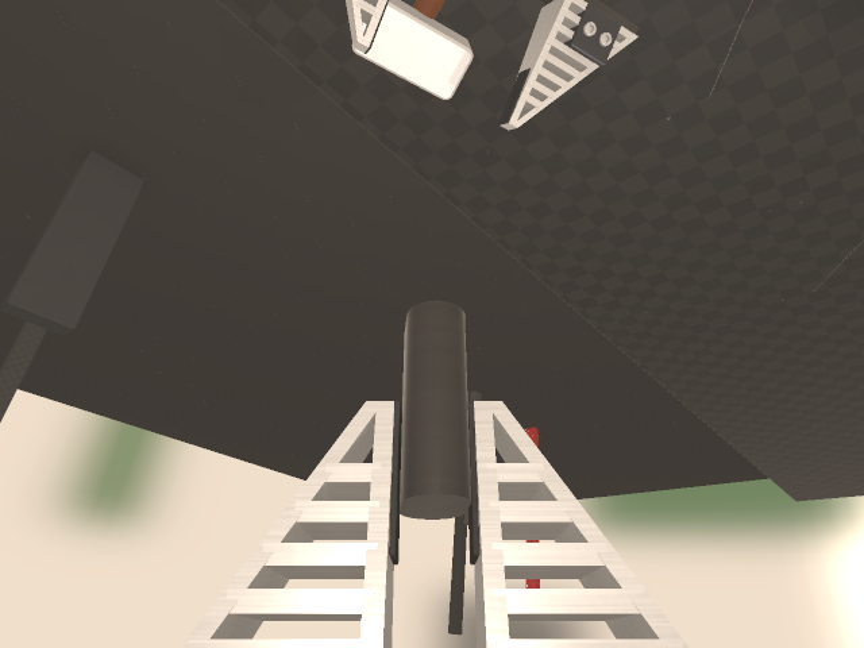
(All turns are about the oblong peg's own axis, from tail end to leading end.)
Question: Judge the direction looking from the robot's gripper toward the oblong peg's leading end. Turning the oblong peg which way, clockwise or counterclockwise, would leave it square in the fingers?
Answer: Counterclockwise
